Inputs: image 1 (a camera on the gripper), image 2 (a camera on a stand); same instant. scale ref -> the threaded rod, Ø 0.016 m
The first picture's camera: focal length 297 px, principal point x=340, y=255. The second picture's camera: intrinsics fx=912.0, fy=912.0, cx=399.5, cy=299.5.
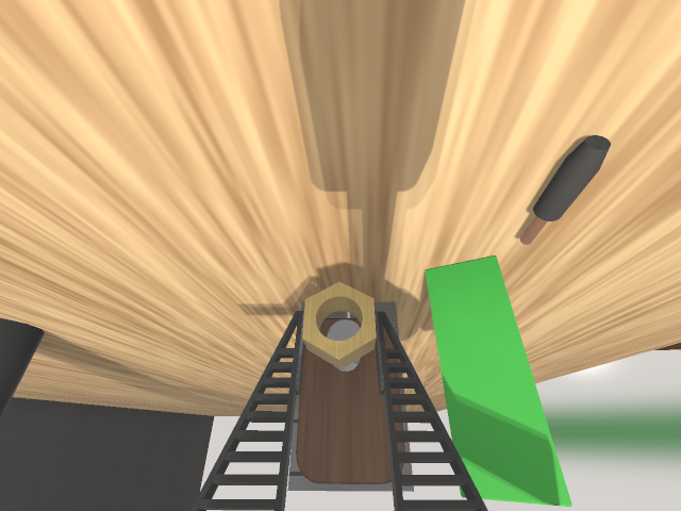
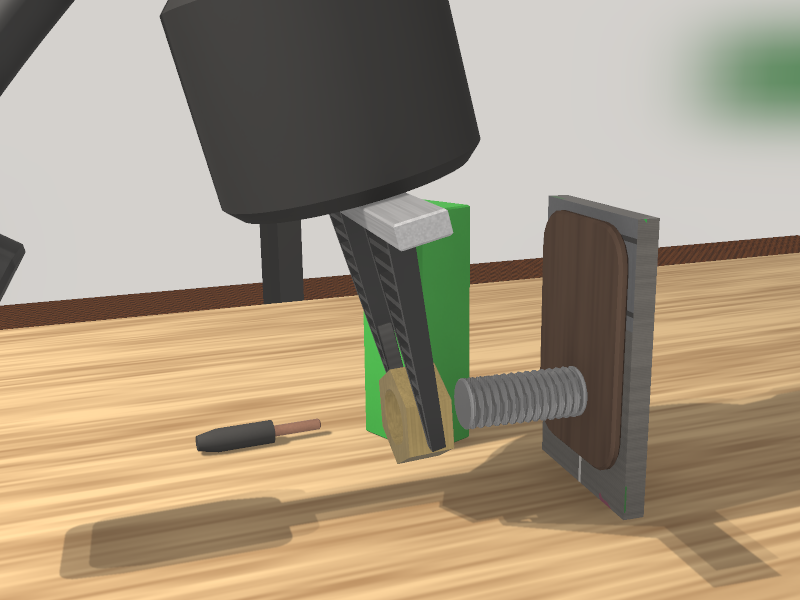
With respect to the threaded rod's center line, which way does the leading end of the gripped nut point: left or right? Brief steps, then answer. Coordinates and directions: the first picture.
Leading end at x=340, y=330
10 mm back along its center line: x=339, y=321
If it were straight, that would be at x=340, y=323
The difference has a component of 0.9 px left
At about 2.71 px/mm, that's 0.9 / 2.71 = 0.3 mm
Its back end leans asin(0.3 / 10) = 2° that way, so its leading end points right
So: right
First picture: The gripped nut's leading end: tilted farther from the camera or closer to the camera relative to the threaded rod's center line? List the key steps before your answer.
If it were straight, the gripped nut would be seen about 16° from end-on
It's seen about 20° from end-on
Its back end leans 20 - 16 = 4° farther from the camera, so its leading end points closer to the camera
So: closer
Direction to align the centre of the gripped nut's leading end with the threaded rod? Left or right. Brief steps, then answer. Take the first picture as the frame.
Leading end at x=340, y=330, threaded rod at x=345, y=336
Gap along the axis ≈ 8.5 mm
Pushed straight on, it lands at x=341, y=336
Its miss has a component of 4.3 px left
Scale that way ≈ 2.37 px/mm
Offset = 4.3 / 2.37 = 1.8 mm
So: right
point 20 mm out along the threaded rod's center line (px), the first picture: x=345, y=321
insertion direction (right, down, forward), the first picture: [0.01, 0.51, 0.86]
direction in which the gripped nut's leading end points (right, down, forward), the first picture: [0.05, 0.56, 0.83]
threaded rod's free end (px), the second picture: x=462, y=404
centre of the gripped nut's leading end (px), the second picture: x=437, y=409
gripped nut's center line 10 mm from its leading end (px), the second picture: x=405, y=415
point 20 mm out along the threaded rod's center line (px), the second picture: x=398, y=411
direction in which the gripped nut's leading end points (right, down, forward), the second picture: [0.95, -0.15, 0.29]
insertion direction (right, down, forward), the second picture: [0.96, -0.08, 0.27]
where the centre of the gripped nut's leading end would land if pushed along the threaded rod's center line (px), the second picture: x=464, y=406
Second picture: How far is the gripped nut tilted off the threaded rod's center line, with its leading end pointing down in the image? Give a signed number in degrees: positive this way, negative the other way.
-4
